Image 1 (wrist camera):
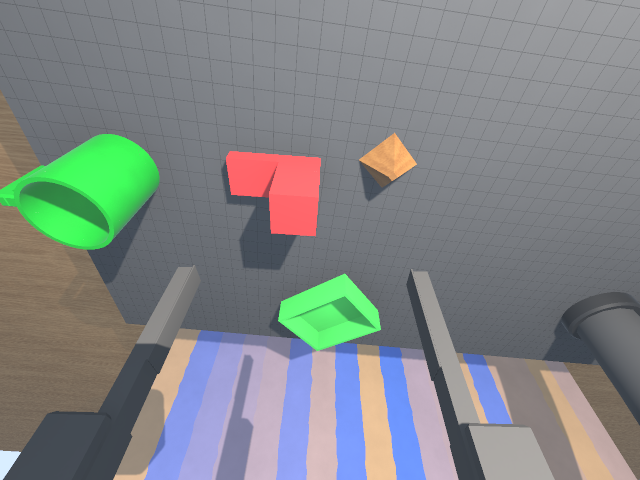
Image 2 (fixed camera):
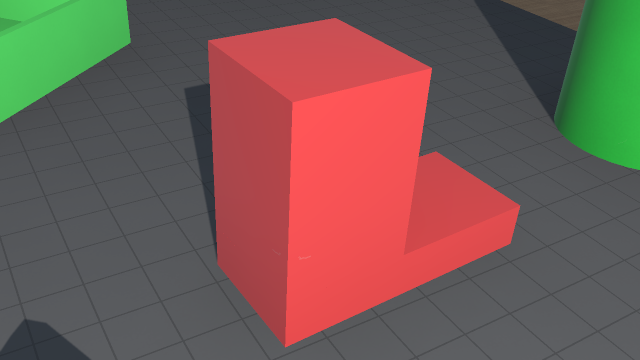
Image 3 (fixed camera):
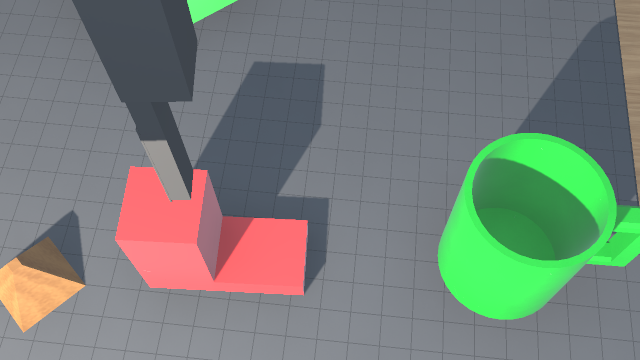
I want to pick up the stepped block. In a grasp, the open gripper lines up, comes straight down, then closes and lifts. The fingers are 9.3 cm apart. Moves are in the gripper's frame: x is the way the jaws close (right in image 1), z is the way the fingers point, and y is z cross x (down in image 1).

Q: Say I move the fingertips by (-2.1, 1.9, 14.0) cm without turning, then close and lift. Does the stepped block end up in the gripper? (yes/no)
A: no

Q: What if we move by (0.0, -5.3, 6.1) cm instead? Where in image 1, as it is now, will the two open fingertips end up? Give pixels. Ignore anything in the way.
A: (212, 106) and (403, 108)

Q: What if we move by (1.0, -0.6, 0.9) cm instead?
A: (222, 250) and (428, 254)

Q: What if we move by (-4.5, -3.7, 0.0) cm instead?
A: (49, 200) and (303, 204)

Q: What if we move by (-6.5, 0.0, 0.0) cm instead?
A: (53, 269) and (259, 273)

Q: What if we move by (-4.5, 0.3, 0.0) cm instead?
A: (101, 276) and (305, 280)

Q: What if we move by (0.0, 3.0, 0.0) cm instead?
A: (213, 313) and (396, 317)

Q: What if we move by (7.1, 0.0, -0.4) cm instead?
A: (358, 282) and (578, 287)

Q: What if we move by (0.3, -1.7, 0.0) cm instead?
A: (195, 243) and (424, 247)
